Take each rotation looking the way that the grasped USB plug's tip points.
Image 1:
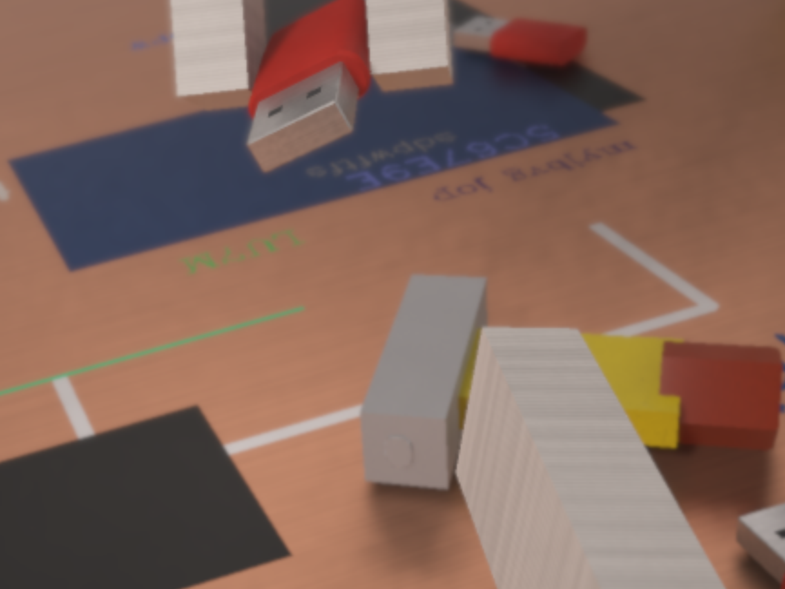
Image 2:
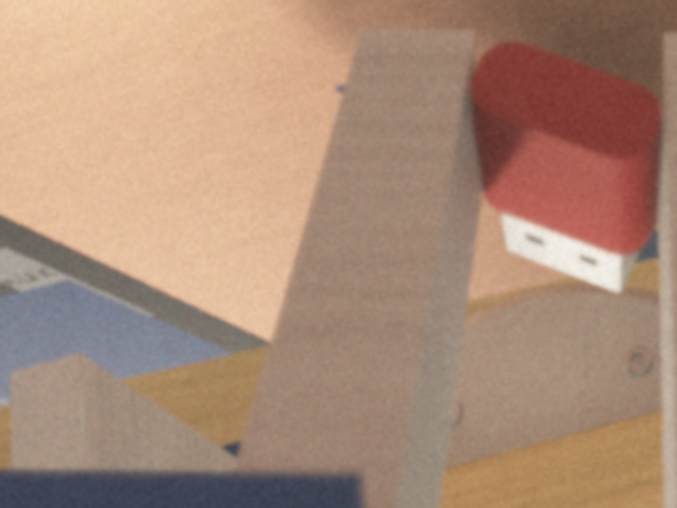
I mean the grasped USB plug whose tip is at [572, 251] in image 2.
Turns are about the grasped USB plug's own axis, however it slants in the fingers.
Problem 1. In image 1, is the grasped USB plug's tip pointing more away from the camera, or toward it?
toward
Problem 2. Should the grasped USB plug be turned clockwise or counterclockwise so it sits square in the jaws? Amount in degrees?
counterclockwise, 21 degrees
